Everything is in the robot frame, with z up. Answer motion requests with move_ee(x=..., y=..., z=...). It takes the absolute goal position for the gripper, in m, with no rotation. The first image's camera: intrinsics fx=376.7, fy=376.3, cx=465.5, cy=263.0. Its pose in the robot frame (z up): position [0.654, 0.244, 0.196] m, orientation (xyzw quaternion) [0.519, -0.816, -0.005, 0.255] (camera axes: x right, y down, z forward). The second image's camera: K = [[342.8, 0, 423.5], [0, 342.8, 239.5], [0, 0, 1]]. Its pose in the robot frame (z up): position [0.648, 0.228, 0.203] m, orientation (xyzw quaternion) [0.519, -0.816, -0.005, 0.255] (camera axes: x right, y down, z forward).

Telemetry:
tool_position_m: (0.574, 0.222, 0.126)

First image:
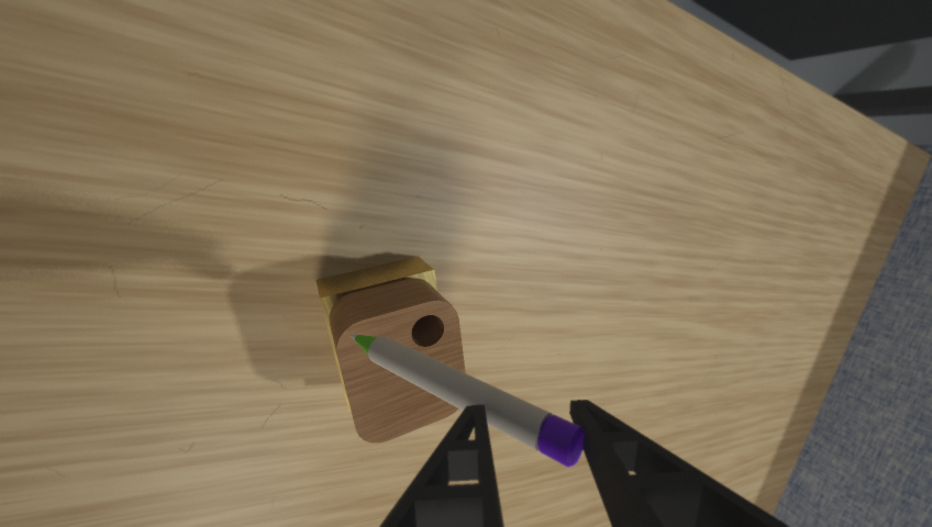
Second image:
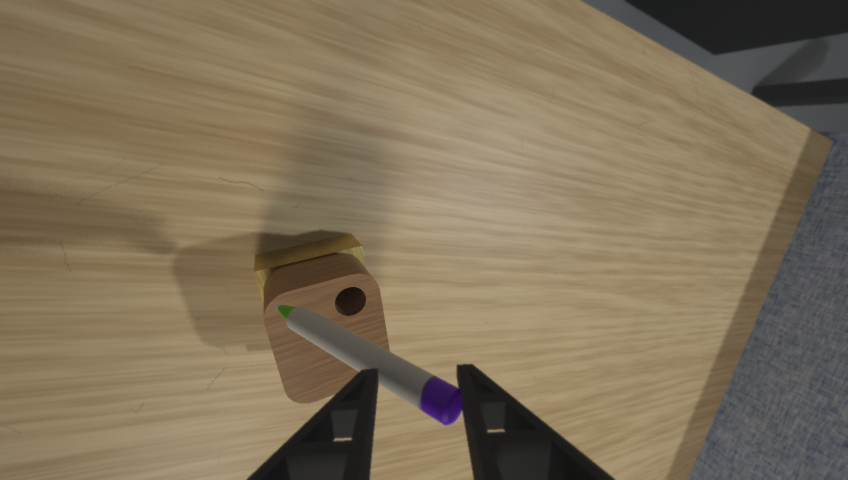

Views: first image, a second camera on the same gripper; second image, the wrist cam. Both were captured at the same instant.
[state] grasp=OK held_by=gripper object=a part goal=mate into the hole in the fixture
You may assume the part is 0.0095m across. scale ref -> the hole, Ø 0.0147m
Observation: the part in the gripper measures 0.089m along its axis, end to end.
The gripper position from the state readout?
(0.574, 0.222, 0.126)

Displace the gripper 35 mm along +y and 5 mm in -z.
move_ee(x=0.574, y=0.257, z=0.121)

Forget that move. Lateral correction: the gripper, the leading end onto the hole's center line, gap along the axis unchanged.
move_ee(x=0.555, y=0.195, z=0.126)
